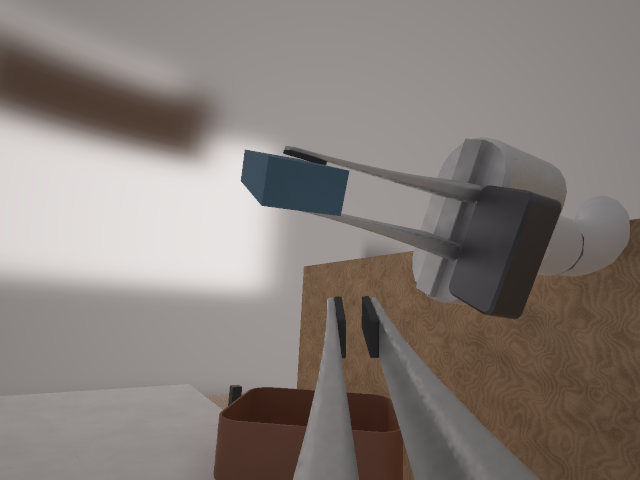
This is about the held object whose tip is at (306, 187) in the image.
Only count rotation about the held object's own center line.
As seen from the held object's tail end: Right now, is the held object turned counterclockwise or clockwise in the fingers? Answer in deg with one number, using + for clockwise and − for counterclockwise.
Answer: +6
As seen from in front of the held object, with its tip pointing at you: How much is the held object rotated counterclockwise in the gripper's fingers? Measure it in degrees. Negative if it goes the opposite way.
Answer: +6
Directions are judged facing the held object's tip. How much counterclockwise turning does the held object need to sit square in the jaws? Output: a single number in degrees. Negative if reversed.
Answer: -6
